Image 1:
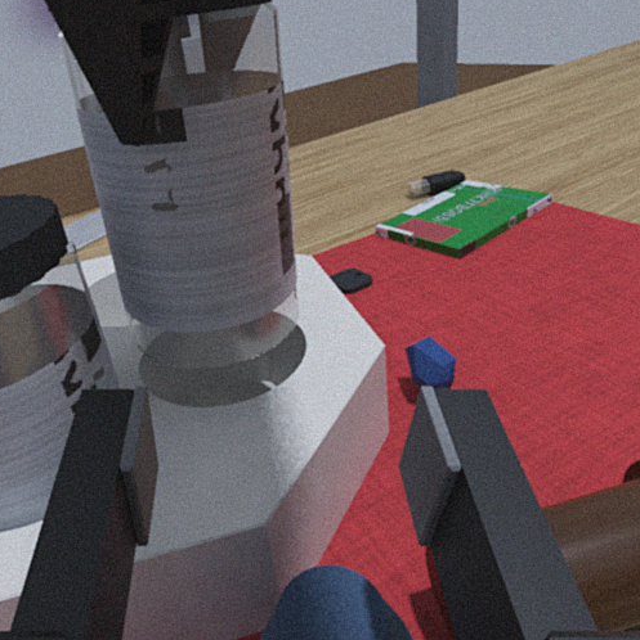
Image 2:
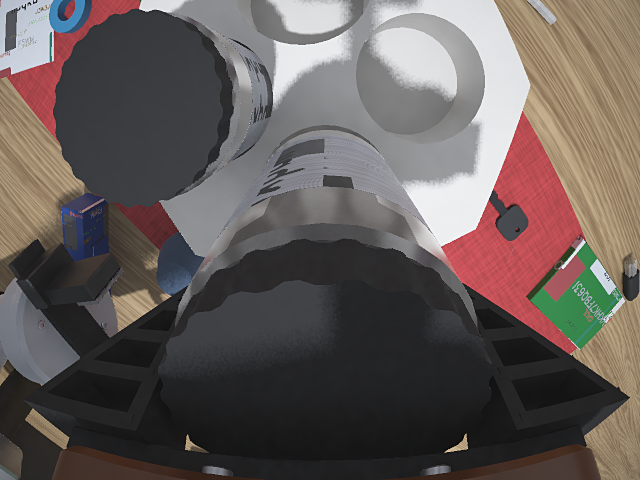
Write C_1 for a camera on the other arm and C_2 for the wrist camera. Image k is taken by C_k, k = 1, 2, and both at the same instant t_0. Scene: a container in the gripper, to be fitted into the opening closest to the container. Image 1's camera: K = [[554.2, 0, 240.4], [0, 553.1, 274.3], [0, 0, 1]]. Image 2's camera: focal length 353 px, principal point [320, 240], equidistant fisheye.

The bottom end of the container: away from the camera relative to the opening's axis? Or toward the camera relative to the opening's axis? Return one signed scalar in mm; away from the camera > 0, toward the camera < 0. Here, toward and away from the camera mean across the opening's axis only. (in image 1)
0.6
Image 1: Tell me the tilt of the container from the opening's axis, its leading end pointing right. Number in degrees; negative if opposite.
-2
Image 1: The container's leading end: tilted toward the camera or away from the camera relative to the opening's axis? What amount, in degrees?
Away, 1 degree
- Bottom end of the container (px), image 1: [215, 319]
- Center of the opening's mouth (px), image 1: [222, 350]
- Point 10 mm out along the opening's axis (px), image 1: [218, 329]
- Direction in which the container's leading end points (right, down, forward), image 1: [0.11, 0.88, 0.46]
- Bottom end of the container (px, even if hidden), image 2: [326, 197]
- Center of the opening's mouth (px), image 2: [325, 190]
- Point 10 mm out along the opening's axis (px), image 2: [325, 196]
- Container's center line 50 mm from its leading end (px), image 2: [326, 245]
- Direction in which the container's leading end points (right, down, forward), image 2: [0.02, -0.44, 0.90]
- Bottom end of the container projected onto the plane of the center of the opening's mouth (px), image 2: [326, 189]
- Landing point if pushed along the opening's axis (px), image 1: [221, 349]
